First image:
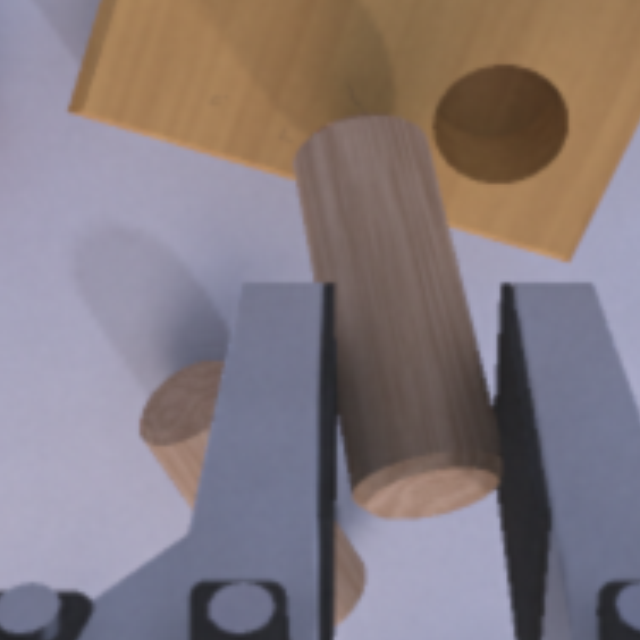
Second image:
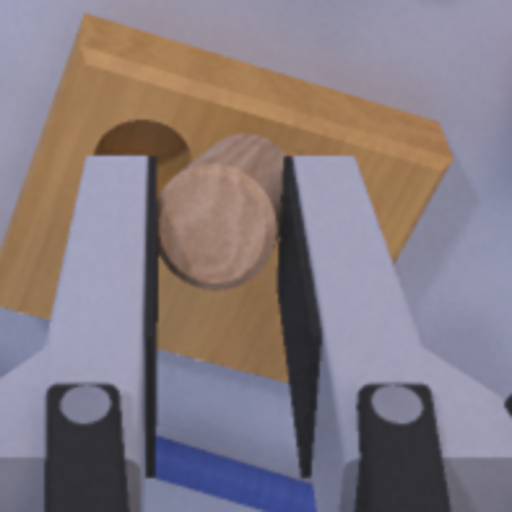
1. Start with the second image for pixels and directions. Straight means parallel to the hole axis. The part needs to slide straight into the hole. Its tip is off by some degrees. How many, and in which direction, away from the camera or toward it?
28 degrees, away from the camera.
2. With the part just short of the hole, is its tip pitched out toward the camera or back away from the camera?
Back away from the camera
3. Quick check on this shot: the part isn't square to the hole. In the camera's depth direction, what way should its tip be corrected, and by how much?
Toward the camera, 28°
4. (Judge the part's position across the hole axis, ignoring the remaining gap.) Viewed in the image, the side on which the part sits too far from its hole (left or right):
Right
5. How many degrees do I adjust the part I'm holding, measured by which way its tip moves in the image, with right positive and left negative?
-9°
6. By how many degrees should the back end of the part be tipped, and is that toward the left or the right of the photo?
9°, toward the right.
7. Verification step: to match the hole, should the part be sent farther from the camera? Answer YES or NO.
NO
